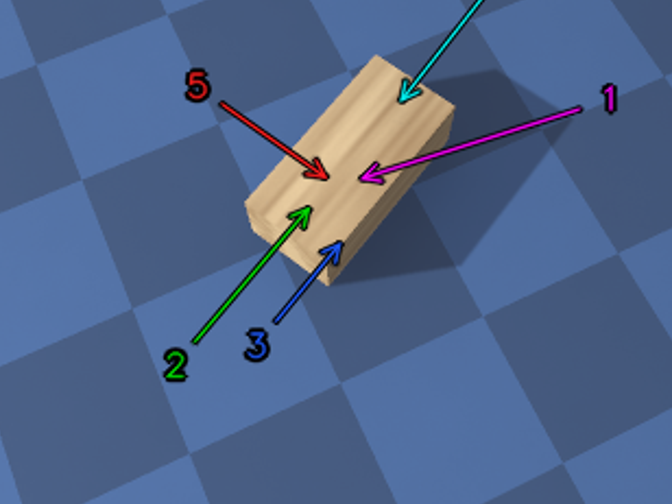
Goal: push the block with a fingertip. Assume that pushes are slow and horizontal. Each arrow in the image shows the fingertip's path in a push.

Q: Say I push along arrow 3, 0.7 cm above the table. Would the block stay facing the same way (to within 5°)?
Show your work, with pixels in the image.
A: The push goes from (275, 321) to (339, 244).
In the image, it goes mostly up.
The center of mass is at (352, 169).
The push's line passes right of the center of mass.
Pushing up, right of the center of mass, turns it counterclockwise.
Answer: No.
